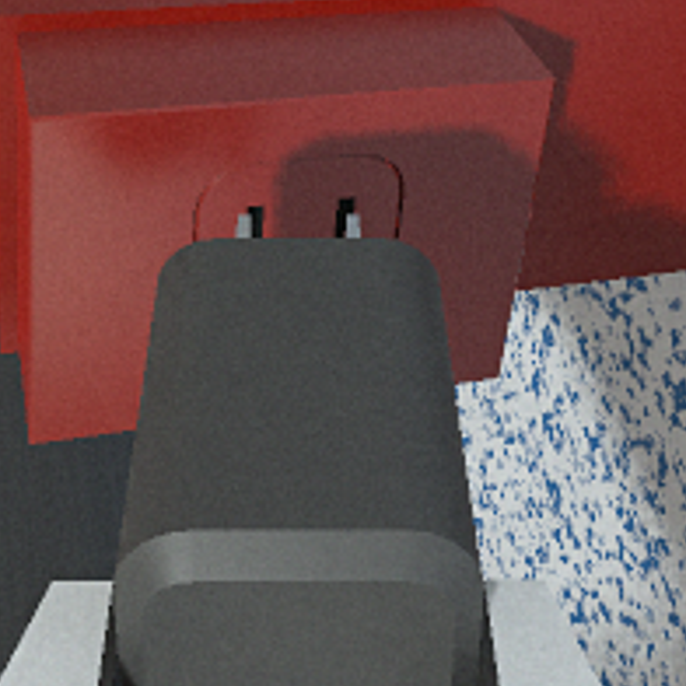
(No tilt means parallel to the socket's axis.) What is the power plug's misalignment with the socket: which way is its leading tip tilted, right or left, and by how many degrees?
Right, 14.3 degrees
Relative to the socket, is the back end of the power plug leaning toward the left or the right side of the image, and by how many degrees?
Toward the left side, 14.3 degrees
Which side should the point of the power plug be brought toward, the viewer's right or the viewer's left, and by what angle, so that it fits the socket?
The viewer's left, 14.3°
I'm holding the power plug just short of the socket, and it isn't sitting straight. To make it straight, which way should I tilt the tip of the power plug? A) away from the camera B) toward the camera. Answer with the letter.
B
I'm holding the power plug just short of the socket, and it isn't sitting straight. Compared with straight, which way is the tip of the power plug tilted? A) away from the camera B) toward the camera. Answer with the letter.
A
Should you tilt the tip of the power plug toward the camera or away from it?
toward
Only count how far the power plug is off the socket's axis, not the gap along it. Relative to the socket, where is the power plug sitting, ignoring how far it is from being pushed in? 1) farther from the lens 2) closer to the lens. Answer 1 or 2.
2
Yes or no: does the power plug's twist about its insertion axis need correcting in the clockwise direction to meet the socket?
Yes
